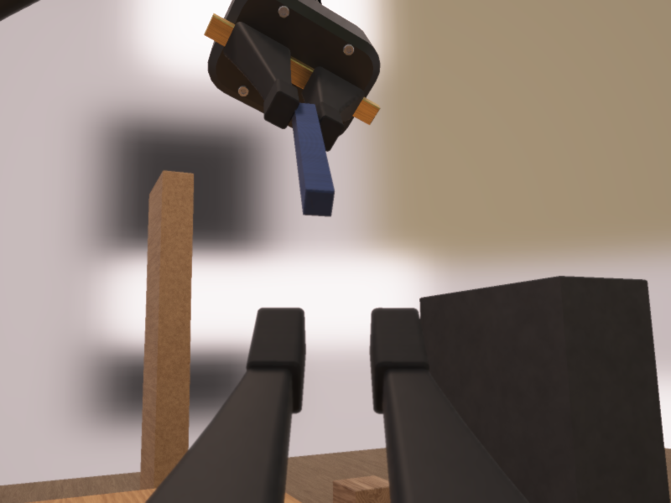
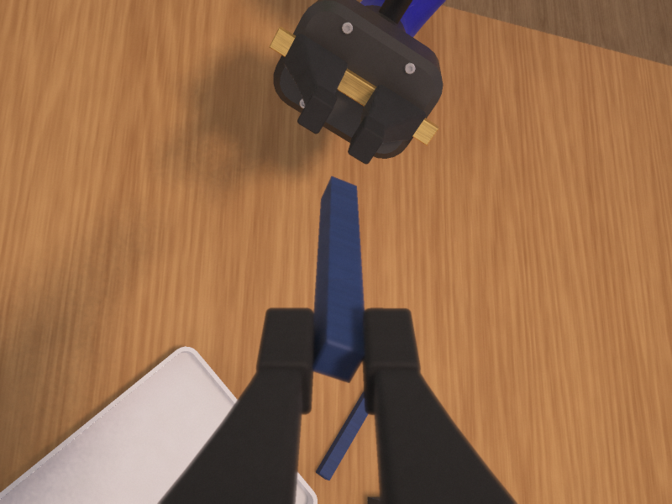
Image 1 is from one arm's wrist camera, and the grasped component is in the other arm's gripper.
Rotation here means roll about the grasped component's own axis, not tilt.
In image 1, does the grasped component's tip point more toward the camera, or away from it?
toward

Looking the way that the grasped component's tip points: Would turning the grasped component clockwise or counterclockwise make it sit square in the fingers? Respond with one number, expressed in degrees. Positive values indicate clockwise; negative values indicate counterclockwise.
-23

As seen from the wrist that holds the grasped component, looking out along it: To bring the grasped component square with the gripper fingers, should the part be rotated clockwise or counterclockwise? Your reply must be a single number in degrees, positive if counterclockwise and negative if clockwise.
23
